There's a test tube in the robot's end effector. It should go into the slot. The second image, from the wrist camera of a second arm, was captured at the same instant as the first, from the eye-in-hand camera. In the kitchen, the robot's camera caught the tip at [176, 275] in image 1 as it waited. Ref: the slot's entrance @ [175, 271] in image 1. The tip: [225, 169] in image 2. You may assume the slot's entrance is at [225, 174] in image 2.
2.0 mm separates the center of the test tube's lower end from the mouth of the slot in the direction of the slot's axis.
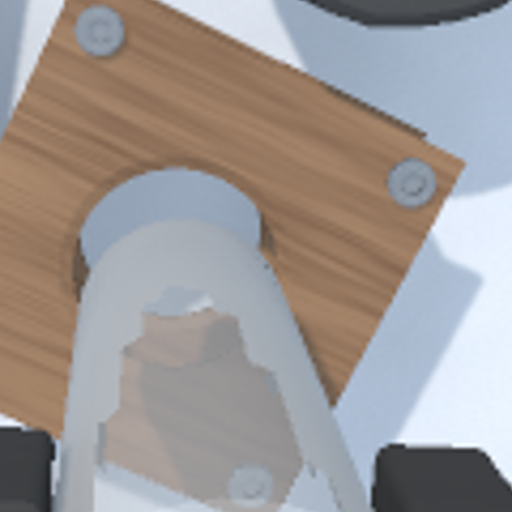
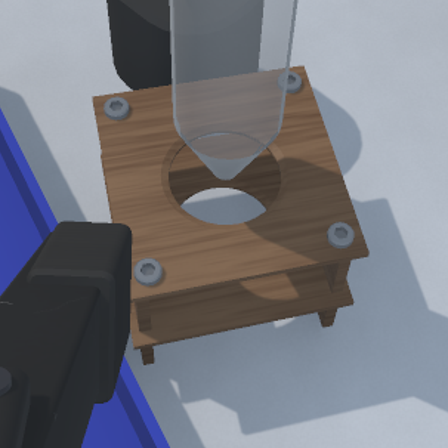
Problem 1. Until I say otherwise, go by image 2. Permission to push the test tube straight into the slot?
Yes. It's lined up and straight, so push it straight in.
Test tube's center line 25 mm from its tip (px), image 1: [183, 328]
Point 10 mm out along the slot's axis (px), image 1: [178, 290]
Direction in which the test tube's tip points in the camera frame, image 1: [-0.03, -0.25, 0.97]
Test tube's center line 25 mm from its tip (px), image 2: [228, 105]
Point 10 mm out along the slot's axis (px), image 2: [226, 150]
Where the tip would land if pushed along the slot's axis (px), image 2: [225, 174]
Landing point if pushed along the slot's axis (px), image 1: [175, 271]
